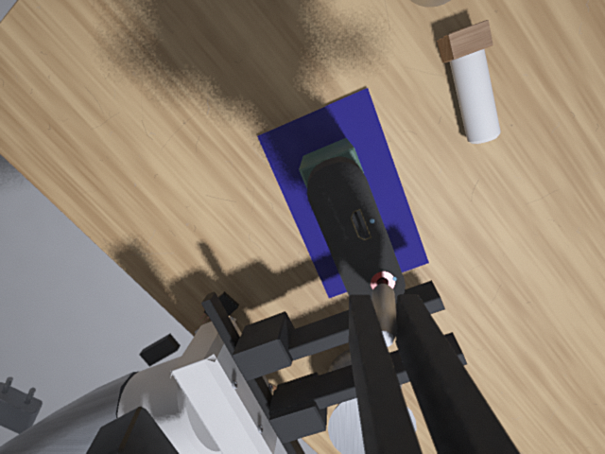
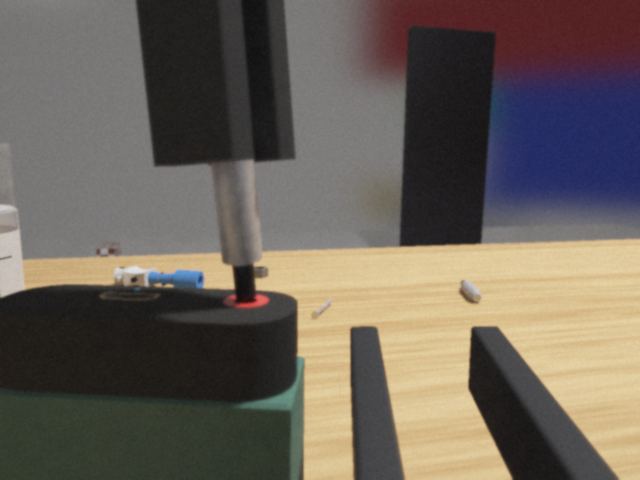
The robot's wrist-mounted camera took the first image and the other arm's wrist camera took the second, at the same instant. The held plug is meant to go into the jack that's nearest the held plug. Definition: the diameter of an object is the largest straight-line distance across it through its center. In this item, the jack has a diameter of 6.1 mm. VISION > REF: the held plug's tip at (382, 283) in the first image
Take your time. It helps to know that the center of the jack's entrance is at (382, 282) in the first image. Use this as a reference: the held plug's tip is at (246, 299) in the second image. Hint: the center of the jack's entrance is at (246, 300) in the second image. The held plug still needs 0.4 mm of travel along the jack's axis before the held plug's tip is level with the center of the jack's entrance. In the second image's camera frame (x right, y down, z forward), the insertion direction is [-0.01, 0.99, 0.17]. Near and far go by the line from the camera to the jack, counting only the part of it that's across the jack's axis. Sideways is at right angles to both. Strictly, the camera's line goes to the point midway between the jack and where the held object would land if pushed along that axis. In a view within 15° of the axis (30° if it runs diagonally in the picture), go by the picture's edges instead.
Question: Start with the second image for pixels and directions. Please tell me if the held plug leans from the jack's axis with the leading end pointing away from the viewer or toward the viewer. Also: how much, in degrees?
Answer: 7° away

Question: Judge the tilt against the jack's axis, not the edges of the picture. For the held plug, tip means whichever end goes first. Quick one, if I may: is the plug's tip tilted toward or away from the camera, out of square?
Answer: Away

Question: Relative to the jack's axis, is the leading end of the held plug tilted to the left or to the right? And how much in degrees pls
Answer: 5° right
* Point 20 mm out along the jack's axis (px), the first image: (389, 302)
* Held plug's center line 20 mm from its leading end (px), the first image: (383, 303)
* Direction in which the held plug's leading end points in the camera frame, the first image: [0.18, -0.30, 0.94]
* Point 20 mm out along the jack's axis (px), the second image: (244, 224)
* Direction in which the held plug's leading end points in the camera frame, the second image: [0.05, 0.96, 0.29]
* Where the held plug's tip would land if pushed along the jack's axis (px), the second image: (246, 300)
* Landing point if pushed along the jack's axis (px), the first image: (382, 283)
